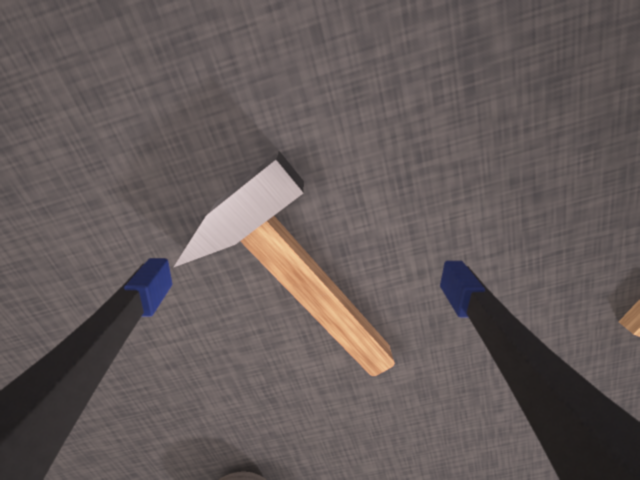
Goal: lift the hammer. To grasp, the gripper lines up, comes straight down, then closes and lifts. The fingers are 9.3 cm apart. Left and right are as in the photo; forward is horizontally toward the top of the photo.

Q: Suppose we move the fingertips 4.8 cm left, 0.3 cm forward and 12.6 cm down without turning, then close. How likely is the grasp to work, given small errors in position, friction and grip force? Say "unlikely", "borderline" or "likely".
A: unlikely
